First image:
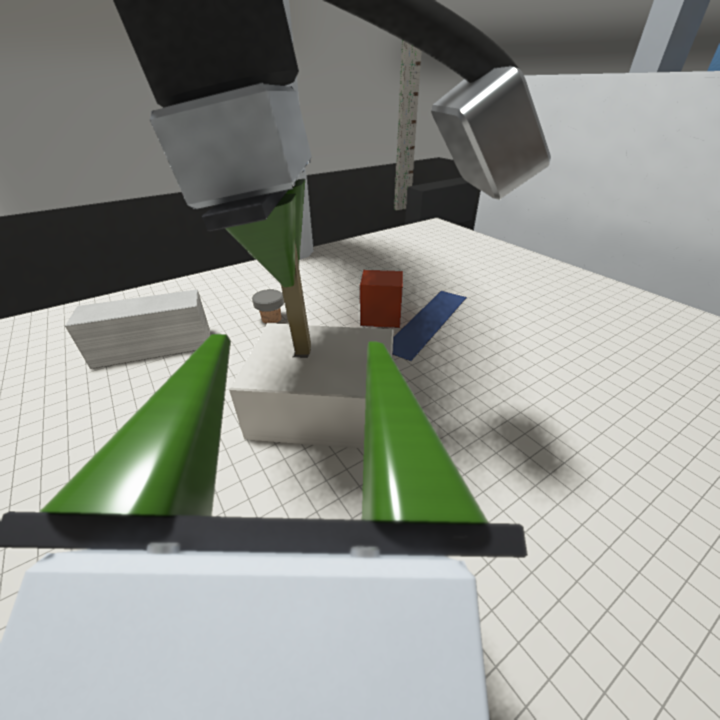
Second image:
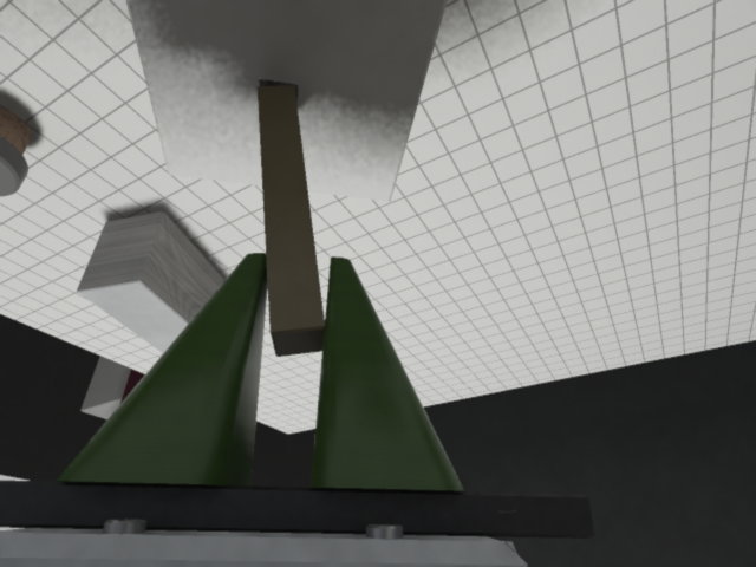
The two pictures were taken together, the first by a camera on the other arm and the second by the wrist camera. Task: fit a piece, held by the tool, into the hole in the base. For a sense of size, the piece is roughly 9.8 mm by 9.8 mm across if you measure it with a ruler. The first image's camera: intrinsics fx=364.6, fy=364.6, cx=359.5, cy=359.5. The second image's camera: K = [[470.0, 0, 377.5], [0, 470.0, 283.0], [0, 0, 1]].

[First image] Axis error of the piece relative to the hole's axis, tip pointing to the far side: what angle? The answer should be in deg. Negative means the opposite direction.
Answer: 9
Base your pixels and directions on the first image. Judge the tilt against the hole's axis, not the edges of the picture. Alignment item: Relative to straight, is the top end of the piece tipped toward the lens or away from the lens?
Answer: The top end is tipped 9° toward the lens.
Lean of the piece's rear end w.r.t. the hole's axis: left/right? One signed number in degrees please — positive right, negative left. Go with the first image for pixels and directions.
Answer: -2
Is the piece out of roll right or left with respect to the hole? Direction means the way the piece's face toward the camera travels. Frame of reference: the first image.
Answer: right
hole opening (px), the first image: (301, 352)
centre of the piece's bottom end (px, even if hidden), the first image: (303, 349)
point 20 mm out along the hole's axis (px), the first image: (298, 327)
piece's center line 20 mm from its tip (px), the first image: (299, 326)
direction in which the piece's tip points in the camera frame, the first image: [0.02, 0.69, 0.73]
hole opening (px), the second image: (278, 99)
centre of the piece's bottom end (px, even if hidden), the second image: (277, 101)
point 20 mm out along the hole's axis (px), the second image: (270, 146)
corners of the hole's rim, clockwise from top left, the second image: (259, 79), (297, 85), (296, 117), (260, 112)
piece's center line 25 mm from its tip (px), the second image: (283, 163)
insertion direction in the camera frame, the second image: [-0.01, -0.82, 0.57]
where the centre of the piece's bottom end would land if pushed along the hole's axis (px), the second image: (278, 95)
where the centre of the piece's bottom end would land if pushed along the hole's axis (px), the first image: (303, 353)
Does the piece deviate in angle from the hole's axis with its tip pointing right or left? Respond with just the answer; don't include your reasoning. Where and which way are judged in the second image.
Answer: left
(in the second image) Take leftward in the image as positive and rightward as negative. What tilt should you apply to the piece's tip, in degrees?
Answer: -9°
